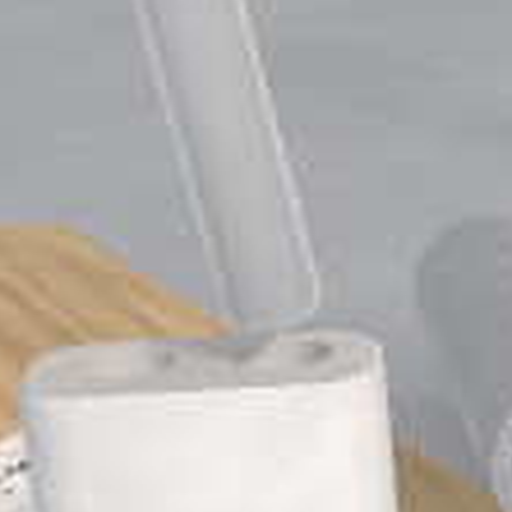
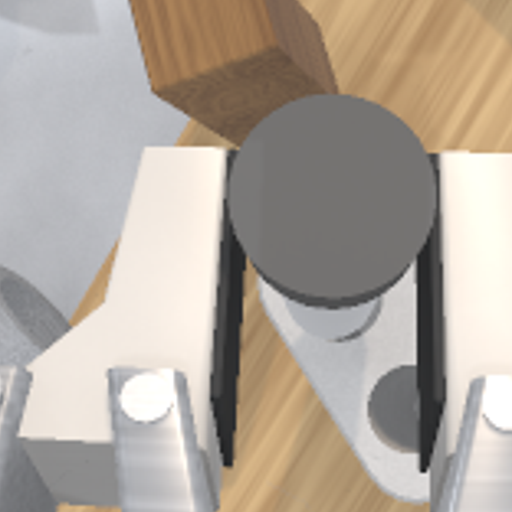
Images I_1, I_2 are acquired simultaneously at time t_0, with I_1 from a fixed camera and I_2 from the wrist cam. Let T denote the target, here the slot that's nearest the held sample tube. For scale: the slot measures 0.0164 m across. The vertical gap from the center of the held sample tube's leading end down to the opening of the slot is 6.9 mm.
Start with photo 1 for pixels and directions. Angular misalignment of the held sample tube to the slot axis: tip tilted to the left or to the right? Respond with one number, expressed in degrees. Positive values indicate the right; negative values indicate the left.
+9
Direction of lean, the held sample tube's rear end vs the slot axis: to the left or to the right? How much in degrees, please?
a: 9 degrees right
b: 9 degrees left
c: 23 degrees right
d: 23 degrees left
b
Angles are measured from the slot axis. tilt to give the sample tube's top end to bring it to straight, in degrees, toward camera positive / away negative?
-11°
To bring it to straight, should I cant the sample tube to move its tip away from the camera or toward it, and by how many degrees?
Tip toward the camera, 11°
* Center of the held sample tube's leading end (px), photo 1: (275, 312)
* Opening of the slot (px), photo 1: (280, 354)
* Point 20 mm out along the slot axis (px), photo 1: (268, 232)
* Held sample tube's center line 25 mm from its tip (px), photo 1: (236, 171)
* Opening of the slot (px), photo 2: (339, 297)
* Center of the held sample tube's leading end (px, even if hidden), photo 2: (330, 295)
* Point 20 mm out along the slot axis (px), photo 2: (311, 288)
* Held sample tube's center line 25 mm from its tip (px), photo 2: (330, 282)
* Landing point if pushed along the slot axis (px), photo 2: (339, 298)
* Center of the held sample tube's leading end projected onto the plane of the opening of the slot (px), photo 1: (280, 353)
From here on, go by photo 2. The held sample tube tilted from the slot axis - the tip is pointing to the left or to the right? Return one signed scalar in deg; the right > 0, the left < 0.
-14
